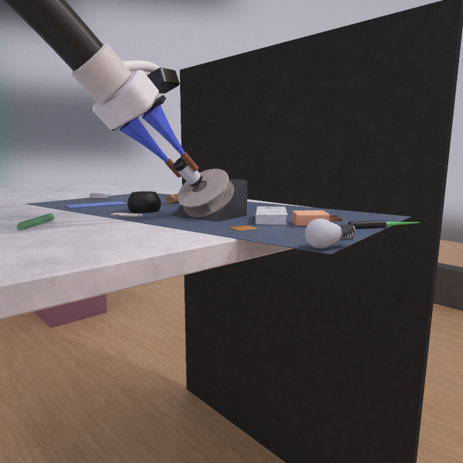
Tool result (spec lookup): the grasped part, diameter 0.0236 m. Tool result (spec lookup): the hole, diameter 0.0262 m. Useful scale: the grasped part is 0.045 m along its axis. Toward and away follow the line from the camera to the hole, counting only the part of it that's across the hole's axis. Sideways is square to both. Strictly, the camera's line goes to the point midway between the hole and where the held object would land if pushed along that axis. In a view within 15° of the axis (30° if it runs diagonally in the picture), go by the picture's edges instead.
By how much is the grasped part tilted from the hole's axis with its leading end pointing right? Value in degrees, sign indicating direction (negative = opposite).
10

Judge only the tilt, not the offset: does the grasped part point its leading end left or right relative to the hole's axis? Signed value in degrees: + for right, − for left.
10
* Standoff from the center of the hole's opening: 4.9 mm
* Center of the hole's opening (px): (199, 186)
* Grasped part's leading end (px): (197, 181)
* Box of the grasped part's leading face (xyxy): [192, 177, 202, 186]

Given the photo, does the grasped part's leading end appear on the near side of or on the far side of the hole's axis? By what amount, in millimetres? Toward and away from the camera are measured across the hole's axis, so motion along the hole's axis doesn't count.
Can't tell exactly from this view: probably between 3.0 mm to the far side and 16.0 mm to the far side. I'd look again from closer, or from another side.

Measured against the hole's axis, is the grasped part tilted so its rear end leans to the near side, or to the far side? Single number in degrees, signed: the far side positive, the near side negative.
4
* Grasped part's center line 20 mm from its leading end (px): (189, 173)
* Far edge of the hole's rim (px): (197, 182)
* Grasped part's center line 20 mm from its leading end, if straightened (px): (191, 172)
